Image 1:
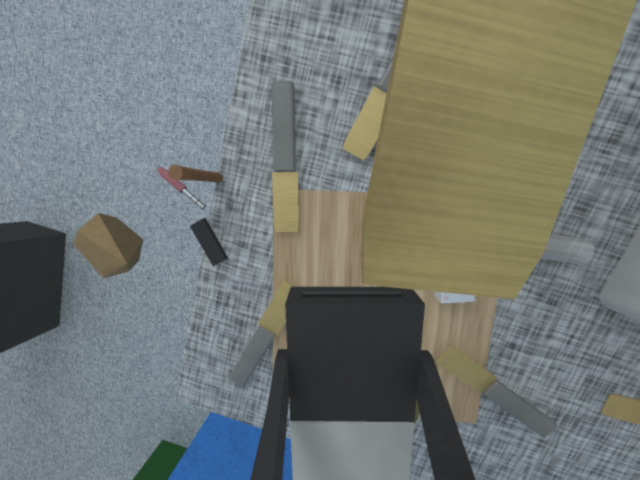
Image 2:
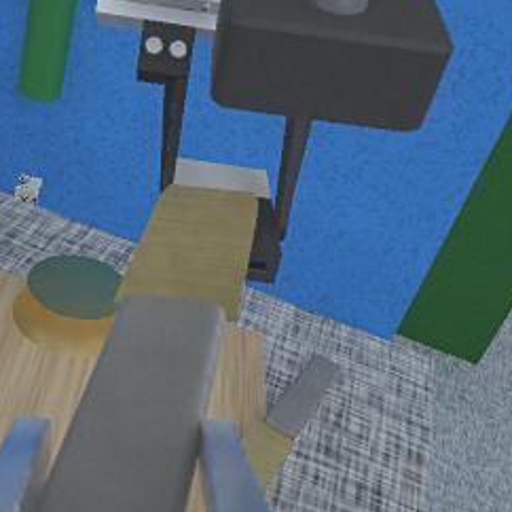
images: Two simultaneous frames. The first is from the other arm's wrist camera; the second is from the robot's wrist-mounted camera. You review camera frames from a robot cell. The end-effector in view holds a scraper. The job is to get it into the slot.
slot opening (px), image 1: (352, 294)
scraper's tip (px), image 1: (440, 291)
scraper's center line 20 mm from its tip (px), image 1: (480, 150)
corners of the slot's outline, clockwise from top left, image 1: (303, 292), (400, 292), (403, 296), (302, 296)
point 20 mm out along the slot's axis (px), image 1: (353, 226)
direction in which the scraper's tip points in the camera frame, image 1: [-0.15, 0.96, 0.23]
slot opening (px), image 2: (221, 261)
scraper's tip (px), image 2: (212, 189)
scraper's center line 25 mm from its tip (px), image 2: (200, 230)
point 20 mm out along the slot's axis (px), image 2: (224, 296)
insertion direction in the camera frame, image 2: [0.03, -0.52, 0.85]
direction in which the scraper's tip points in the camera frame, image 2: [0.18, -0.49, 0.85]
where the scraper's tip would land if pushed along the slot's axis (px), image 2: (211, 165)
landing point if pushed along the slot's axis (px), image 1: (431, 383)
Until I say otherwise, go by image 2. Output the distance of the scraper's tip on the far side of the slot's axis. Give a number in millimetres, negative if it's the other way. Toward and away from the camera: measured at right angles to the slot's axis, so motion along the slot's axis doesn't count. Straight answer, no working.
-34.6
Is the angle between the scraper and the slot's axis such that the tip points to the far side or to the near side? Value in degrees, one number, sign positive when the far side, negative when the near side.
+2
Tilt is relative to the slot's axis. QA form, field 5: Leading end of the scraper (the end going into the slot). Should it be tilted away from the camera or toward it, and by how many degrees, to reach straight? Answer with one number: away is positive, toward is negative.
-2°
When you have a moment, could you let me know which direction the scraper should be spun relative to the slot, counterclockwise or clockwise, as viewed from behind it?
Clockwise
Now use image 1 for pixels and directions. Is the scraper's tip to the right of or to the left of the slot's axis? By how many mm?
16.8 mm right
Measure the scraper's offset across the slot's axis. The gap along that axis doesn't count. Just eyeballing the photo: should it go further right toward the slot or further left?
It should go further left.
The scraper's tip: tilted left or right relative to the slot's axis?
left
